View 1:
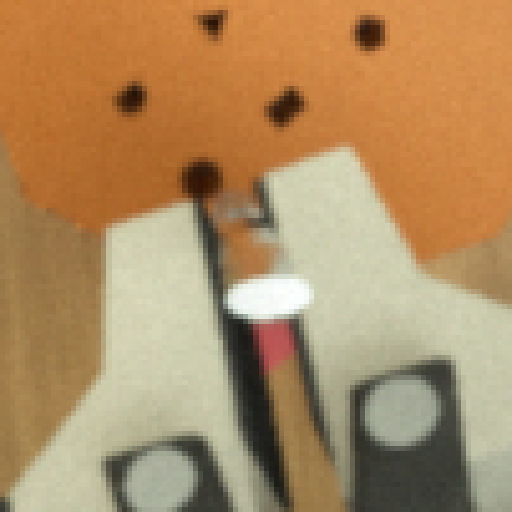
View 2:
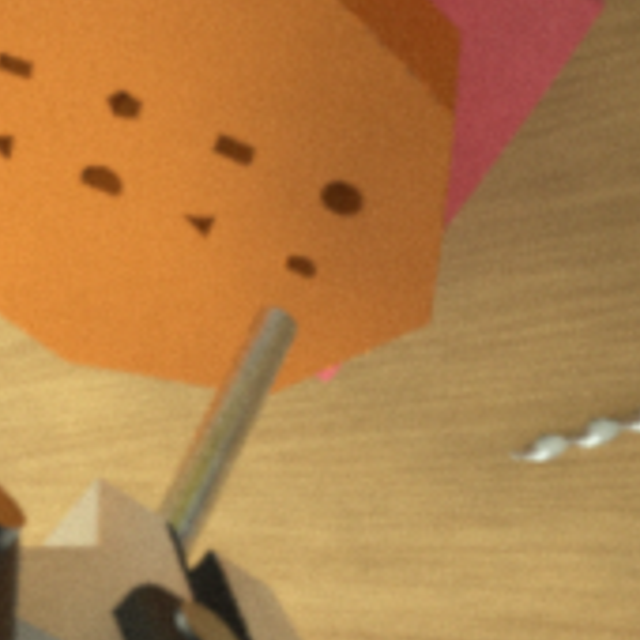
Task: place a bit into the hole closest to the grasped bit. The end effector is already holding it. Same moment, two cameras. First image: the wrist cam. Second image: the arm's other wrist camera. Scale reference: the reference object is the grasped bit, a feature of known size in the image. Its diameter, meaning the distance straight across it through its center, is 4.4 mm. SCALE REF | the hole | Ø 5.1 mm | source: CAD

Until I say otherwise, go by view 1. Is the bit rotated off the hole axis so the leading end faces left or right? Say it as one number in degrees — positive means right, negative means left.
0
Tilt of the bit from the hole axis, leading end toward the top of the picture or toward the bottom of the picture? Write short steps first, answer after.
Leading end at (234, 210)
50 mm back along its center line: (256, 266)
If it were straight, that would be at (240, 377)
The difference has a component of 110.3 px toward the top of the picture
At about 15.2 px/mm, that's 110.3 / 15.2 = 7.3 mm
Its tail end leans asin(7.3 / 50) = 8° that way, so its leading end points toward the bottom of the picture
=> Down
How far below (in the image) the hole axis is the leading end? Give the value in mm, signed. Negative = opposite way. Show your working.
Leading end at (234, 210), hole at (201, 180)
Gap along the axis ≈ 22.4 mm
Pushed straight in, it lands at (232, 170)
Its miss has a component of 12.2 px toward the top of the picture
Scale that way ≈ 8.34 px/mm
Offset = 12.2 / 8.34 = 1.5 mm
=> -1.5
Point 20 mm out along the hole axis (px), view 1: (198, 217)
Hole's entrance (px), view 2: (341, 198)
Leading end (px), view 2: (277, 319)
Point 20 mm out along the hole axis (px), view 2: (310, 325)
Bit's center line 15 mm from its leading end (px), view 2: (219, 441)
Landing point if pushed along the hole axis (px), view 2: (317, 176)
